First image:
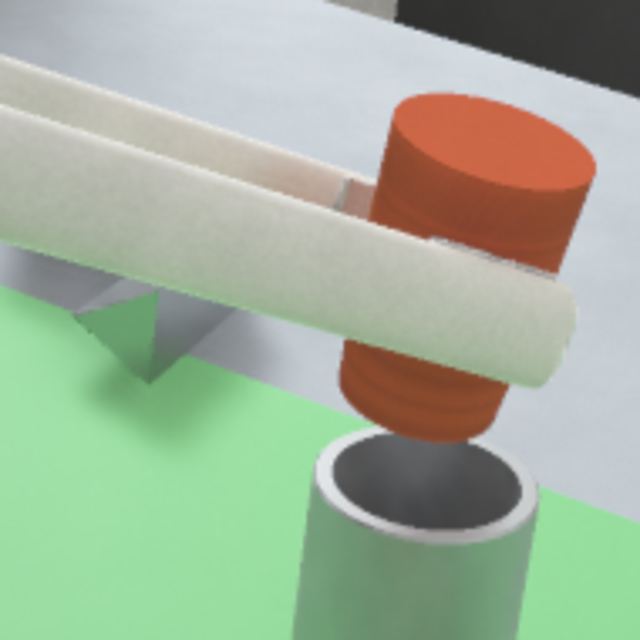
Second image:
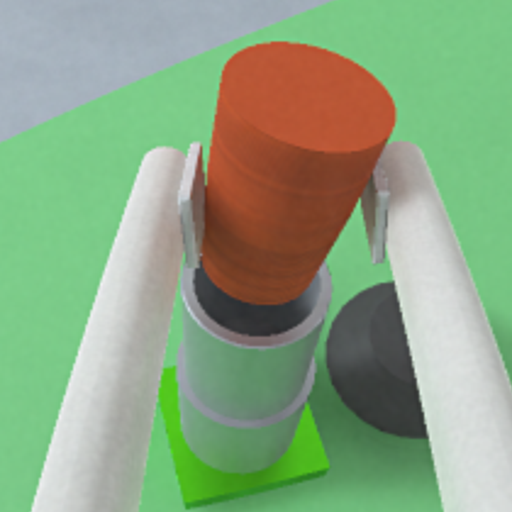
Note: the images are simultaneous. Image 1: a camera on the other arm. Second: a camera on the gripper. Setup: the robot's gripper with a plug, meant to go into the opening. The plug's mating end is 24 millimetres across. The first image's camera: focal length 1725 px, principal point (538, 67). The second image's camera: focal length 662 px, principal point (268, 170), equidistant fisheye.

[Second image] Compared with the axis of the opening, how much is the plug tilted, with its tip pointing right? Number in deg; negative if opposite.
-7
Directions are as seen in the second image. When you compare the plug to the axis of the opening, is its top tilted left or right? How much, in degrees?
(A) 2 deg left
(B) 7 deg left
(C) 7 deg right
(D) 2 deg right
C
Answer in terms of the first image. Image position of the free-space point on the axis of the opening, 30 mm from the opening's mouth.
(459, 265)
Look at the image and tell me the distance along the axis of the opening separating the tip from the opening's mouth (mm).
12.1 mm
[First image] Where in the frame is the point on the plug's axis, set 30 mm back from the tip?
(480, 187)
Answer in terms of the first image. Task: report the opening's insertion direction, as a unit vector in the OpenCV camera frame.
[-0.15, 0.95, 0.26]
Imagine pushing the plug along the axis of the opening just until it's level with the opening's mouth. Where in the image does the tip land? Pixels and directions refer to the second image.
(254, 292)
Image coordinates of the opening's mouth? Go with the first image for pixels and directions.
(427, 478)
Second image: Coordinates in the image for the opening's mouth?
(257, 280)
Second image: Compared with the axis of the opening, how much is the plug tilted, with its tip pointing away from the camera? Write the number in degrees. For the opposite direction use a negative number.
-6
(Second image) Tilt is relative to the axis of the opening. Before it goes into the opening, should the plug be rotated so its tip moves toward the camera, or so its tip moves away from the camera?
It should be rotated so its tip moves away from the camera.
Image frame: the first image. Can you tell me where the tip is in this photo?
(417, 394)
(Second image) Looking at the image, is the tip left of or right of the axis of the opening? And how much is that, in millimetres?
left, 0.3 mm
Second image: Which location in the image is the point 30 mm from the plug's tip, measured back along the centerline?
(299, 127)
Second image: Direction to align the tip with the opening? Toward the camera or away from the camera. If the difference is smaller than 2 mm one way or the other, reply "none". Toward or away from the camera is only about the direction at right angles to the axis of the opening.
away
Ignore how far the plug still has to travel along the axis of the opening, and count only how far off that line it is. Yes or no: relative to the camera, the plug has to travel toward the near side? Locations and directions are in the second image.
No
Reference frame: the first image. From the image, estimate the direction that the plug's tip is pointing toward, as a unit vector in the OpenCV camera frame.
[-0.28, 0.90, 0.33]
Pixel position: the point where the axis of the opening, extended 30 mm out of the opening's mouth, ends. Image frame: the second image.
(270, 177)
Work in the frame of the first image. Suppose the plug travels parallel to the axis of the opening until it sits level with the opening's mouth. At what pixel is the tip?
(405, 478)
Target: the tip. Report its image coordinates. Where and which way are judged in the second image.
(258, 257)
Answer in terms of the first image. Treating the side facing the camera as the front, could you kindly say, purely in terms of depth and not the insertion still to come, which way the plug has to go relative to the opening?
Toward the back
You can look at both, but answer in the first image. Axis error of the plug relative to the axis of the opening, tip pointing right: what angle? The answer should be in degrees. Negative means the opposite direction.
-8
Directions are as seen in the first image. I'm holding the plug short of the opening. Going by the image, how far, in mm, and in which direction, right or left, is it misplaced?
2.9 mm, left
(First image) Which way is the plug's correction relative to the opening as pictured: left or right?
Right
